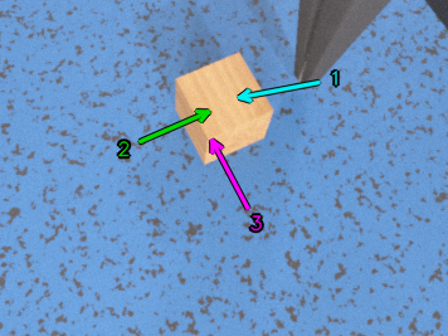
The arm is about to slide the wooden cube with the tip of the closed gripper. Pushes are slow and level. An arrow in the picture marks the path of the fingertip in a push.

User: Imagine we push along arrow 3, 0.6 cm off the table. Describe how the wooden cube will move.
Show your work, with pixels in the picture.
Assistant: The push goes from [247, 207] to [212, 140].
In the picture, it goes mostly up.
The center of mass is at [221, 109]. Projected to the push's height, it's at [220, 117].
The push's line passes left of the center of mass.
Pushing up, left of the center of mass, turns it clockwise.
Answer: It slides, and turns clockwise by about 15° (seen from above).
